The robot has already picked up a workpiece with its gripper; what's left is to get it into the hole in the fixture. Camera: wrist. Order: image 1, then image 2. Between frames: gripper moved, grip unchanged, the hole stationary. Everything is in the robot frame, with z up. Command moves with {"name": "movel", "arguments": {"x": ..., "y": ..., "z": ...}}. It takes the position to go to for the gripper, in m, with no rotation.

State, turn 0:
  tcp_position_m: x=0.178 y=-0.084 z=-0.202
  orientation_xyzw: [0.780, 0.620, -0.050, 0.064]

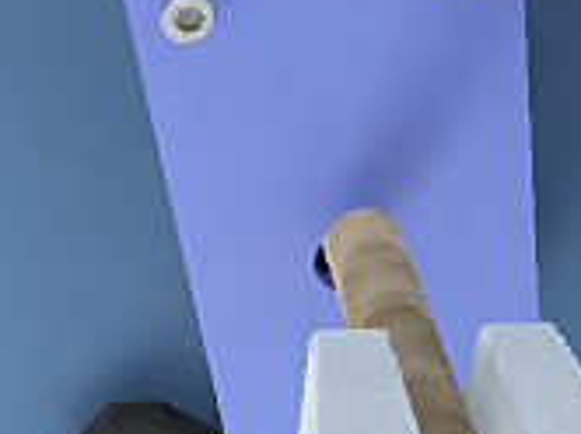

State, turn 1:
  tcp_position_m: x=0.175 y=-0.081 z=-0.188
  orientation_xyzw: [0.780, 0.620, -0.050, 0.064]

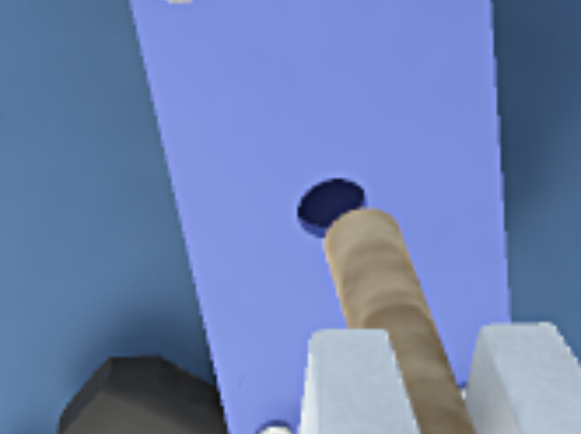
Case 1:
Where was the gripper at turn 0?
x=0.178 y=-0.084 z=-0.202
